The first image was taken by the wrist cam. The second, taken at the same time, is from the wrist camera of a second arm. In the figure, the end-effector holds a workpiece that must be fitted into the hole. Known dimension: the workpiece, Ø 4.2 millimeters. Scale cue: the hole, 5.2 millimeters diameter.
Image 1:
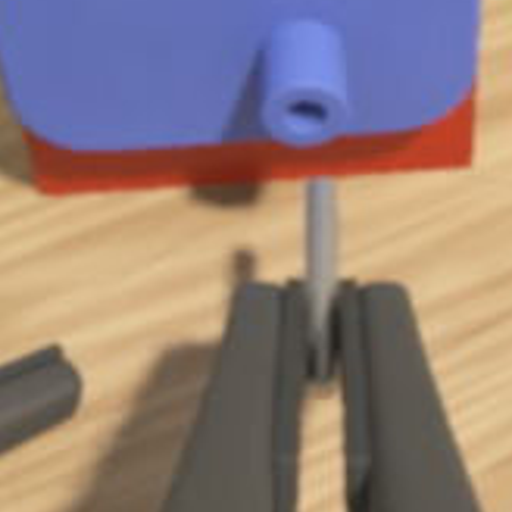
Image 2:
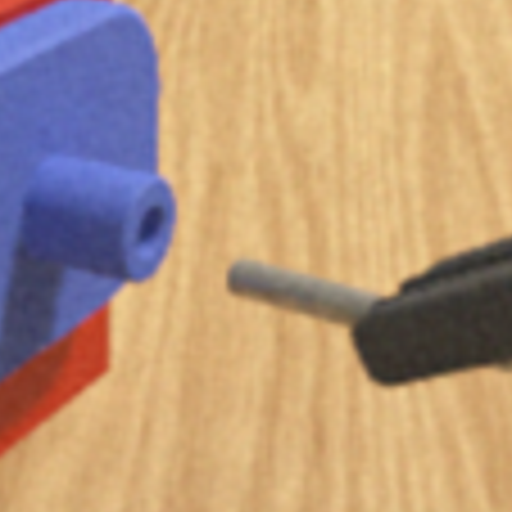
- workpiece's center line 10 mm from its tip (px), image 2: (320, 299)
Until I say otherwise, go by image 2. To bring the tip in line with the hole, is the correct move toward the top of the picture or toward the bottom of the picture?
up
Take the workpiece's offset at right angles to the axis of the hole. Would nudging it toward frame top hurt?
No
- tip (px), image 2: (233, 275)
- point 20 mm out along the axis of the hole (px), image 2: (328, 272)
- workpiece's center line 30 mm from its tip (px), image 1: (321, 385)
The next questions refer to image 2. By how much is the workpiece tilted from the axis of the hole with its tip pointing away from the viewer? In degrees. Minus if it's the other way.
2
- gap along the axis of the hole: 9.0 mm
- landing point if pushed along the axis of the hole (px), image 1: (318, 135)
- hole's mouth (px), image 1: (305, 116)
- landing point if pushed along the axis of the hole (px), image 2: (158, 257)
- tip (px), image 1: (321, 184)
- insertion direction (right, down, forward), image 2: [-0.81, -0.25, 0.52]
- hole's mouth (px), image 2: (151, 231)
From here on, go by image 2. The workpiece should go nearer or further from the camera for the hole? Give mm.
Nearer, 3.1 mm.
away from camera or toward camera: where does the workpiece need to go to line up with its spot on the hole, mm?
toward camera, 3.1 mm
